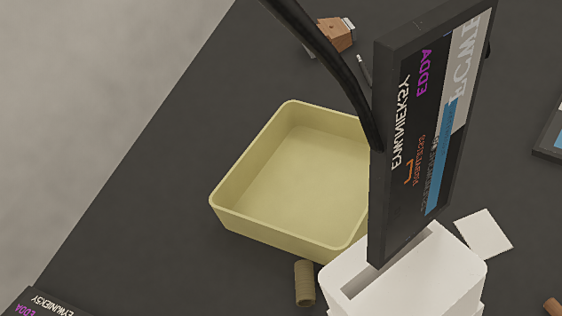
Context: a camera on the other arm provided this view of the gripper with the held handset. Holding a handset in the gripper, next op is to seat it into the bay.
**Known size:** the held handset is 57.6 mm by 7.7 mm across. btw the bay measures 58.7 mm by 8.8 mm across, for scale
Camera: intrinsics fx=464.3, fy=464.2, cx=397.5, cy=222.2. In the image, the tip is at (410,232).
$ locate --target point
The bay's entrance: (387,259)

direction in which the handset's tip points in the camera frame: [-0.07, 0.63, 0.77]
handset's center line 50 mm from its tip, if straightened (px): (407,167)

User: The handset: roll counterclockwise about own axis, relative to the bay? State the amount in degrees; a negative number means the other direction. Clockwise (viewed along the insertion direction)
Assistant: +7

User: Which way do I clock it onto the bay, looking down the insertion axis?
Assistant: Clockwise
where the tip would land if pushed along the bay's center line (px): (411,247)
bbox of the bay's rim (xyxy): [339, 222, 433, 300]
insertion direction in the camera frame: [0.05, 0.55, 0.83]

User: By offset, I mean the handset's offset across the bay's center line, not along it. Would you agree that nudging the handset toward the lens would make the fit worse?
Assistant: No

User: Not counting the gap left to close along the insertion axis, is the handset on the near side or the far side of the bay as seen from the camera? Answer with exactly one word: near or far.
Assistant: far

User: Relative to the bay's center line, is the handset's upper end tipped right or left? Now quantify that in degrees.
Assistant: right, 7°

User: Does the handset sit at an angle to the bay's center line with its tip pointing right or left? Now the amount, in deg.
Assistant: left, 7°
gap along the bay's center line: 16 mm

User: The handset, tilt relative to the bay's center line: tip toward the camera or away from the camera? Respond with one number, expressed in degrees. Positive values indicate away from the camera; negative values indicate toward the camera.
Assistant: -5

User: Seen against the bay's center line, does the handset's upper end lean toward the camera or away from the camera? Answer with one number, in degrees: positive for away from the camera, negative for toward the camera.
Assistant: +5
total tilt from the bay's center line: 9°
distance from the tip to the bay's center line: 14 mm
